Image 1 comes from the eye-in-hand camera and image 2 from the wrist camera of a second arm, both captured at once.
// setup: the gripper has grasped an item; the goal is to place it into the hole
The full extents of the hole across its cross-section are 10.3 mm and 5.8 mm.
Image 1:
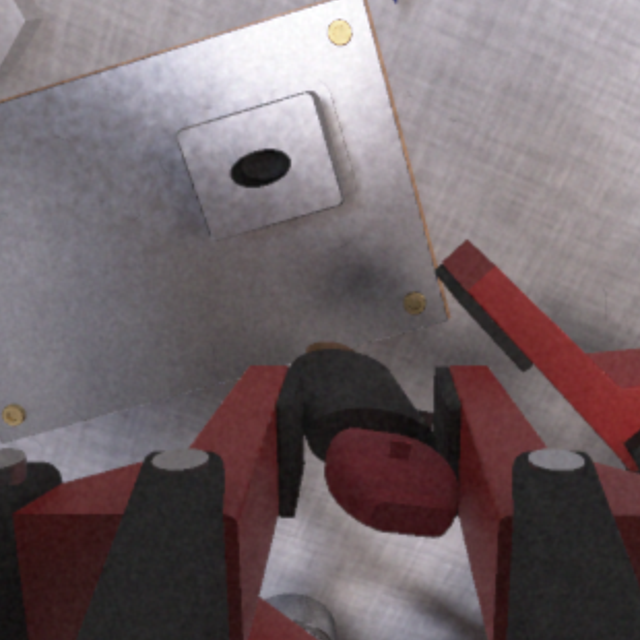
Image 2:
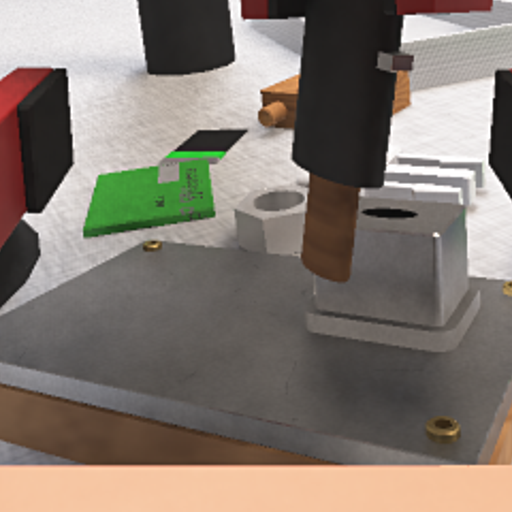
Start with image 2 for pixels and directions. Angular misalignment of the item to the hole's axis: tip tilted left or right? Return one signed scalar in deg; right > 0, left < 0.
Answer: -9.0
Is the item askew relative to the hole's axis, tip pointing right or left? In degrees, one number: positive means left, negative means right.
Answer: 9.0
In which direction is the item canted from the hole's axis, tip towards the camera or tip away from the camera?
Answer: away
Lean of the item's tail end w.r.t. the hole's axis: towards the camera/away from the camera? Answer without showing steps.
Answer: towards
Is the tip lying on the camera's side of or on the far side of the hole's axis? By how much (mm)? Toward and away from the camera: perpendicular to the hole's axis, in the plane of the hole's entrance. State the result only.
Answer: camera's side, 31.6 mm
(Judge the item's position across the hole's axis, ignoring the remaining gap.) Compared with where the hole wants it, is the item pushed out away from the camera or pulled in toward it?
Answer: Pulled in
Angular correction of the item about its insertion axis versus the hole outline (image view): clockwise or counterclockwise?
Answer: counterclockwise
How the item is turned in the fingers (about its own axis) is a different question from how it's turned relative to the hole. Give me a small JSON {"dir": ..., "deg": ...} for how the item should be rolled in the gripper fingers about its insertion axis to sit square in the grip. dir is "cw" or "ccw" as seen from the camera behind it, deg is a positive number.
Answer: {"dir": "ccw", "deg": 11.8}
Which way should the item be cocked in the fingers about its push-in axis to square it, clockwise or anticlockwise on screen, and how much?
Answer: anticlockwise, 11.8°
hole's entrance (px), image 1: [260, 168]
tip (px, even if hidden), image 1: [331, 354]
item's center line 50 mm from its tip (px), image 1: [383, 462]
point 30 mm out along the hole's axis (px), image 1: [233, 190]
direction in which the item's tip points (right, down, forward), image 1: [-0.17, -0.26, 0.95]
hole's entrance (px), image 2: [389, 213]
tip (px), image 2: [324, 269]
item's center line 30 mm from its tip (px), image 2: [348, 57]
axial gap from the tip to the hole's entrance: 1.7 mm
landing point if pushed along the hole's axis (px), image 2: [325, 281]
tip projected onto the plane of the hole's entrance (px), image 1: [331, 351]
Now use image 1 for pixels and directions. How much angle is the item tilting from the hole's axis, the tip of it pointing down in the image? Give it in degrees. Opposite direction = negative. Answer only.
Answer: 3.2
